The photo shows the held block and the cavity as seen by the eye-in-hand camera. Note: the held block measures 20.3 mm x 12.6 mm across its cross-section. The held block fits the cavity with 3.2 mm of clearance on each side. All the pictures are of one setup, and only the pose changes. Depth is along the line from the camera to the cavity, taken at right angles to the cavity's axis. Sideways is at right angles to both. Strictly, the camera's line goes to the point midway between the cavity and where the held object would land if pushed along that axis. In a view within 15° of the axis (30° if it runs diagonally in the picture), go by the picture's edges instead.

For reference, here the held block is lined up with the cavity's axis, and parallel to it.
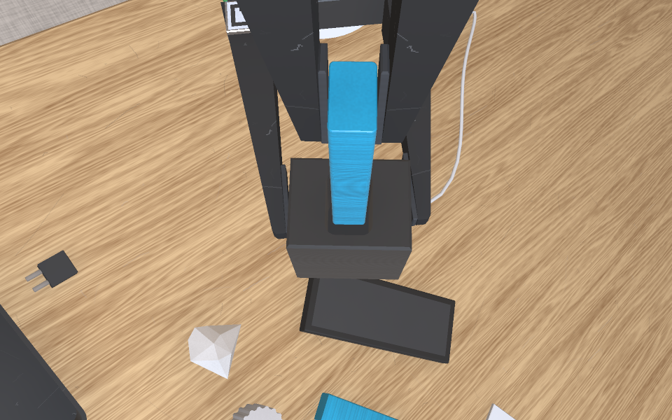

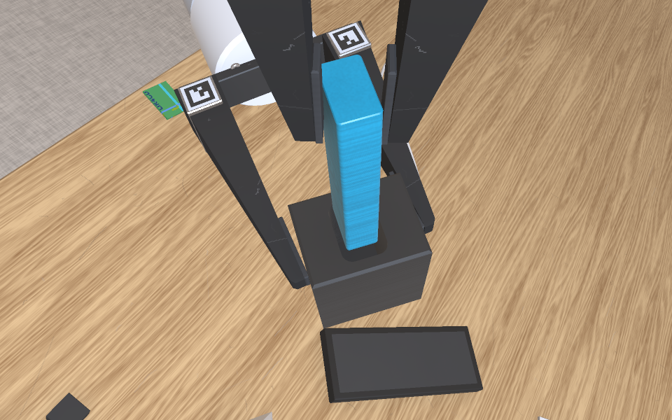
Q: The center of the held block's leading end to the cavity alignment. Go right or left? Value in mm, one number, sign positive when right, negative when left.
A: 1.0
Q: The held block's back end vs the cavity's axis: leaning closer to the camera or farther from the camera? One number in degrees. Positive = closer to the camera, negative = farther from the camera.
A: -0.1
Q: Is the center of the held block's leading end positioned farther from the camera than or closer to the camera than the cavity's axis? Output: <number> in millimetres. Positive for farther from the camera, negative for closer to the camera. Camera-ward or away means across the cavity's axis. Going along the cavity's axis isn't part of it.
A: -1.9

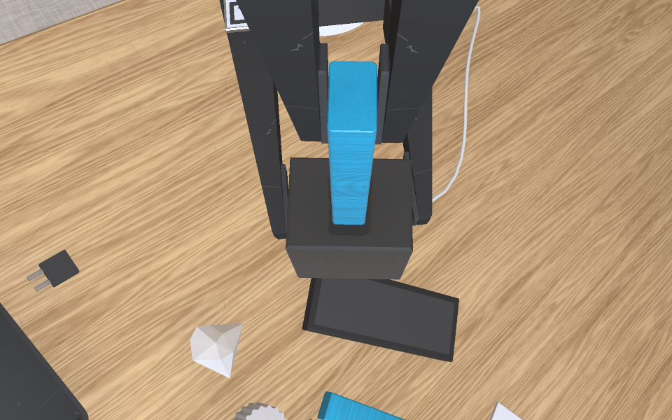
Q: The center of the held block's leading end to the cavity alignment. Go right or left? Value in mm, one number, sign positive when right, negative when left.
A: 0.0
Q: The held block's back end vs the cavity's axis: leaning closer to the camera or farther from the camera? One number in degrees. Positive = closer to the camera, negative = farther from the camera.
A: -0.4
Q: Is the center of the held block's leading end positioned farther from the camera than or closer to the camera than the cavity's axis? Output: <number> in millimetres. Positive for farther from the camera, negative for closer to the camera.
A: 0.9

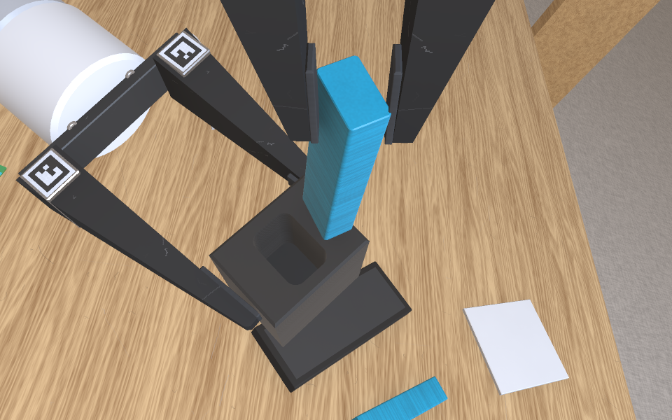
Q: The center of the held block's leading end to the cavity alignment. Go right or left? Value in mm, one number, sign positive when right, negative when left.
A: -14.8
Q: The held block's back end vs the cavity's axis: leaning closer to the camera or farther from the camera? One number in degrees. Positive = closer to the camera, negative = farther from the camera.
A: -2.5
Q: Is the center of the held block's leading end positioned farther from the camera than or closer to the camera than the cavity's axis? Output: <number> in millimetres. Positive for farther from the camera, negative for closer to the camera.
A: 13.2

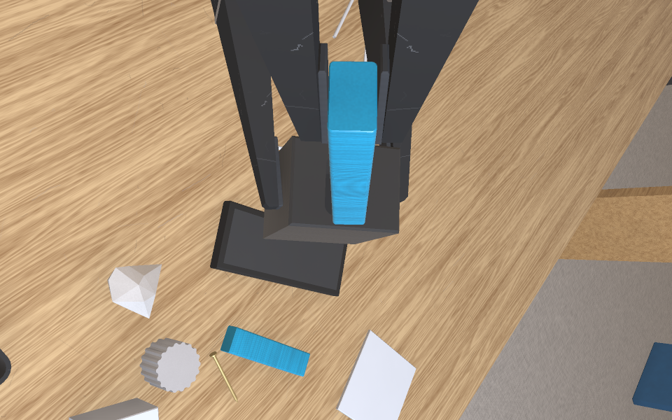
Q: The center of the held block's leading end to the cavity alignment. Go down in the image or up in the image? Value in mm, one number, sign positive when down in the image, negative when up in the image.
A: -5.7
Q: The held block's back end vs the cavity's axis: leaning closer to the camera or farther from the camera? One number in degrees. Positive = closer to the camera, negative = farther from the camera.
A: 10.9
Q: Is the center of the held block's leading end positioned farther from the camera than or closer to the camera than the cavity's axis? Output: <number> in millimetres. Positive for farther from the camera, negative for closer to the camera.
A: -8.5

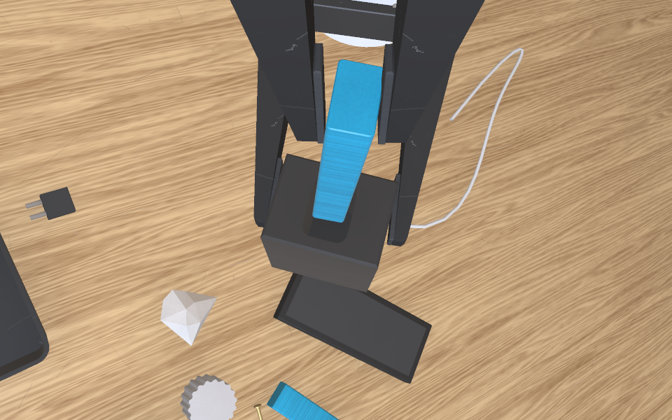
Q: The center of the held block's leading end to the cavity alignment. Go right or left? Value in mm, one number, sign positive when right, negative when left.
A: -0.4
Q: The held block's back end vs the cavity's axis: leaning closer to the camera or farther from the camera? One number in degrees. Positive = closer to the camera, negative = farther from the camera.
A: 0.6
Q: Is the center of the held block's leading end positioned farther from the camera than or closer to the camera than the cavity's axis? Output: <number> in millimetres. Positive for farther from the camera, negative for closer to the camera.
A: 1.9

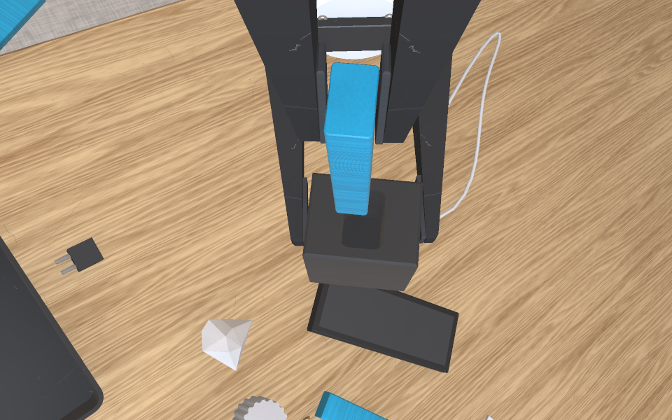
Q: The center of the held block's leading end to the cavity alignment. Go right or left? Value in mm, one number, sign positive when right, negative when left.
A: 4.9
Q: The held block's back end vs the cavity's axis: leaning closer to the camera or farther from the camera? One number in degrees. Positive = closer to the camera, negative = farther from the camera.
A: 3.8
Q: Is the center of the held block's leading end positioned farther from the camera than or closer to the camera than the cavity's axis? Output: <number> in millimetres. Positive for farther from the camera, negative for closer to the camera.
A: 4.2

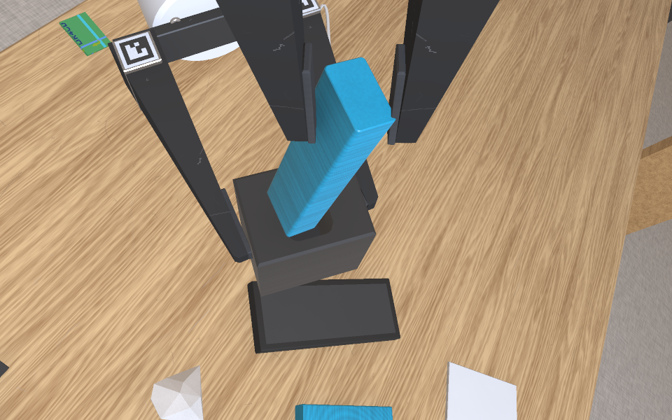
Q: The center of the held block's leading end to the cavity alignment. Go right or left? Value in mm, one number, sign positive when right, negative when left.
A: 4.9
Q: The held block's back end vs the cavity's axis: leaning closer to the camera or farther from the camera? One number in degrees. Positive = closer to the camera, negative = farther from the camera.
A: -3.5
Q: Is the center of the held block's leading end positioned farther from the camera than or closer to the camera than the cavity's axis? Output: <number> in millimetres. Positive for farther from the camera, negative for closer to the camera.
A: -4.4
